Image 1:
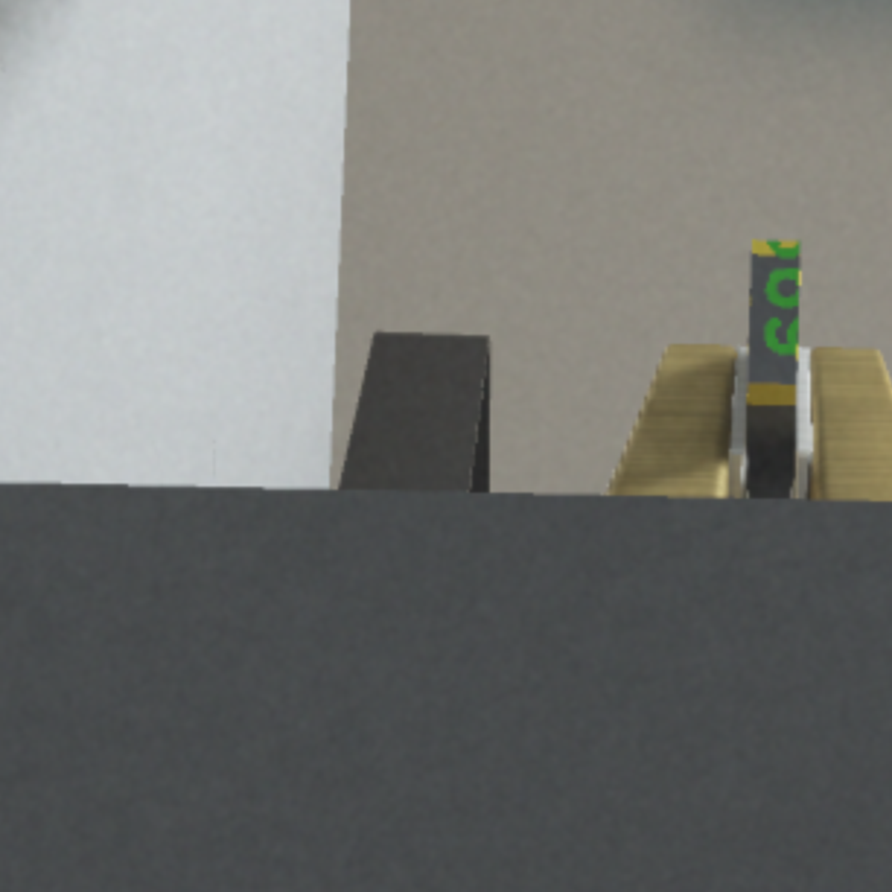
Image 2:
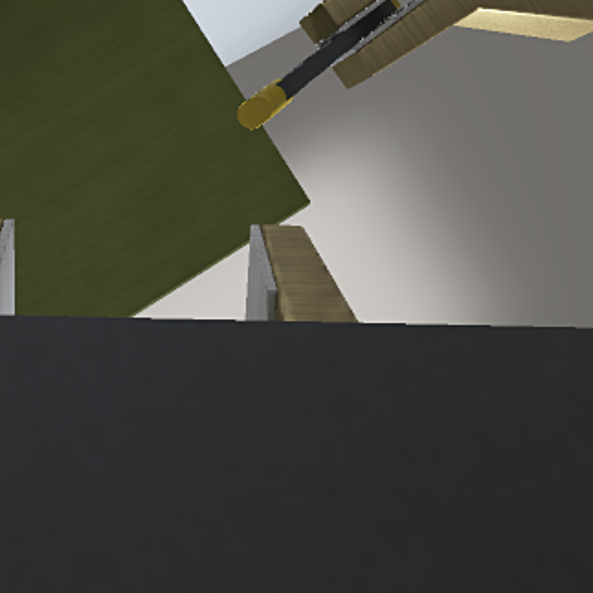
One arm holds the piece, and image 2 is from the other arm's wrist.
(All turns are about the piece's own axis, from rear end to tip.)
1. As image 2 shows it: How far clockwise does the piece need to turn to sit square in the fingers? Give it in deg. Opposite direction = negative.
0.0
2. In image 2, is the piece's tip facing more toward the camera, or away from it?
Toward
